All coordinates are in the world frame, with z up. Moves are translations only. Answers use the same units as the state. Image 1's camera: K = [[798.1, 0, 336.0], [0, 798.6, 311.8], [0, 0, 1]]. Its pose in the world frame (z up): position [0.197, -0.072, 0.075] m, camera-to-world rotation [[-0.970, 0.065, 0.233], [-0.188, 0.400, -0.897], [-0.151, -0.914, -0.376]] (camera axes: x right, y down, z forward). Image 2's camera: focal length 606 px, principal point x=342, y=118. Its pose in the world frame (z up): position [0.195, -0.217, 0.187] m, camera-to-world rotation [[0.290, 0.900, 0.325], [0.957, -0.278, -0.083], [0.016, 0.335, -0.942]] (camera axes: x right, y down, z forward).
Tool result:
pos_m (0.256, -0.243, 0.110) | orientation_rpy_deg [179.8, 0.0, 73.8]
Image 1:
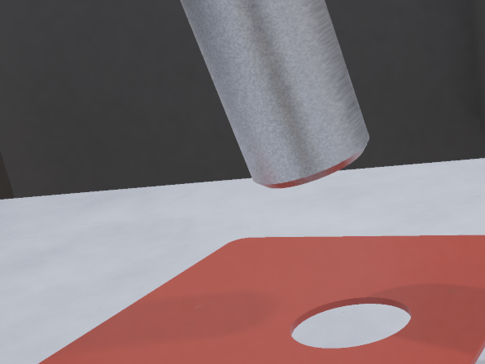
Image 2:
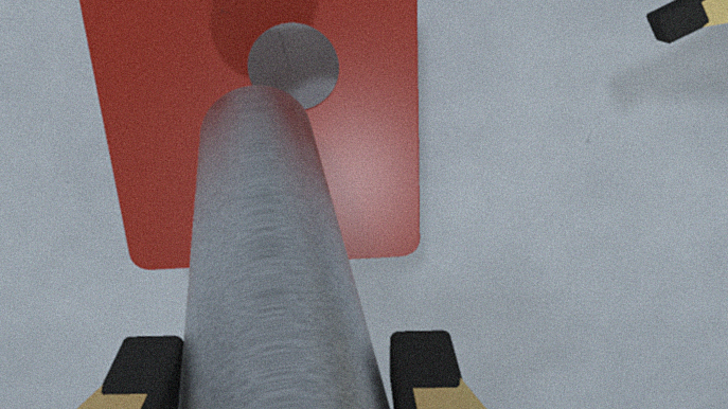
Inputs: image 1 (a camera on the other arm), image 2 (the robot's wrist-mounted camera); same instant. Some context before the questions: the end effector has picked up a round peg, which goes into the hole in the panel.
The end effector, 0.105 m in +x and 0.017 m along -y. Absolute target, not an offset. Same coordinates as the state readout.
(0.361, -0.260, 0.110)

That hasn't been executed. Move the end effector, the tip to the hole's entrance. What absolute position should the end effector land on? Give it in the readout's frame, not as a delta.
(0.251, -0.233, 0.074)

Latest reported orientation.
[179.8, 0.0, 73.8]
